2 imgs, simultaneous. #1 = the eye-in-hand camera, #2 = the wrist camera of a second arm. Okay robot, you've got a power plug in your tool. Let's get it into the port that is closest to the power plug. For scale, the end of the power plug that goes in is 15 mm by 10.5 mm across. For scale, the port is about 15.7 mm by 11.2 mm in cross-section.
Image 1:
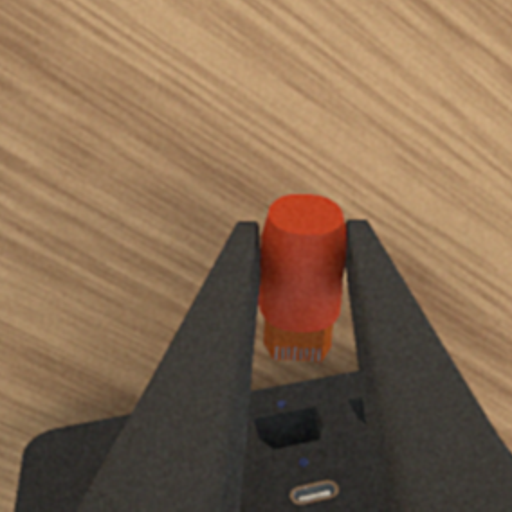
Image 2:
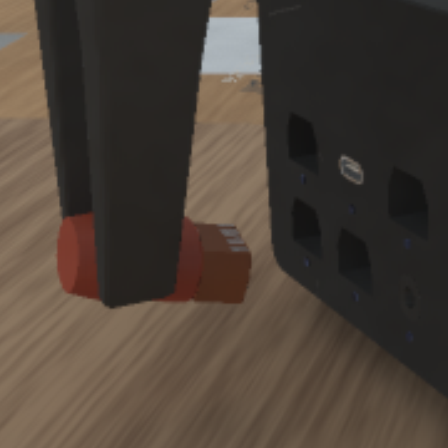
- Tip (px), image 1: x=297, y=342
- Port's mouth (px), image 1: x=290, y=428
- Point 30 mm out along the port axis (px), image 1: x=287, y=314
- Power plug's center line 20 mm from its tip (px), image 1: x=301, y=272
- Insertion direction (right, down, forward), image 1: [0.03, 0.97, 0.23]
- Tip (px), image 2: x=237, y=260
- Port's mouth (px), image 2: x=354, y=259
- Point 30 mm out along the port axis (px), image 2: x=220, y=287
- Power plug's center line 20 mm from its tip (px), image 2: x=142, y=257
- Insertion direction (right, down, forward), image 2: [0.90, -0.21, 0.37]
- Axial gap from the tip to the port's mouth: 2.6 cm
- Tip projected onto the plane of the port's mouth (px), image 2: x=351, y=237
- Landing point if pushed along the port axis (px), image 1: x=299, y=441
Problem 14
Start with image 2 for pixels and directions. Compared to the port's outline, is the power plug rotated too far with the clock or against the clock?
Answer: with
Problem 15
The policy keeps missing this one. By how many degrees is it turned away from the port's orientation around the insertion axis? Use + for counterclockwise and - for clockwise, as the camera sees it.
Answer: -15°
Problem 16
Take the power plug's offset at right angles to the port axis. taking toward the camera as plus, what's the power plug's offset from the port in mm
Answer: +1 mm
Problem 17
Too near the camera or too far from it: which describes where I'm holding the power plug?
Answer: Too near the camera.
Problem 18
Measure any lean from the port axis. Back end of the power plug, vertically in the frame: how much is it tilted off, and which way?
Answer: 12°, up
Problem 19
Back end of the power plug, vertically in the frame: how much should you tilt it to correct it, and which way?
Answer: 12°, down
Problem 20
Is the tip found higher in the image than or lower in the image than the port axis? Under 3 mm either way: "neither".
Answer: Higher
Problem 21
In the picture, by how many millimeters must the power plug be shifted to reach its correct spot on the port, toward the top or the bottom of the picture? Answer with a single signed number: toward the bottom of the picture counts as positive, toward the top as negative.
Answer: +5 mm
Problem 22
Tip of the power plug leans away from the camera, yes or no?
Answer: Yes
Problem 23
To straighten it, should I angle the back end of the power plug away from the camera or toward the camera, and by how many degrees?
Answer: Away from the camera, 4 degrees
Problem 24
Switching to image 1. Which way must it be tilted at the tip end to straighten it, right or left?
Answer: right
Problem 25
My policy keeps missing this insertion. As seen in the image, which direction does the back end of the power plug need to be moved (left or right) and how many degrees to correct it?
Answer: Left, 4 degrees
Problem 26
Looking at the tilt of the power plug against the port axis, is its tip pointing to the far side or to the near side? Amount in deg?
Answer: Far side, 12°
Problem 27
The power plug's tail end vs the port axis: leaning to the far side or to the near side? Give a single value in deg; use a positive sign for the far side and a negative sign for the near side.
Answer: -12
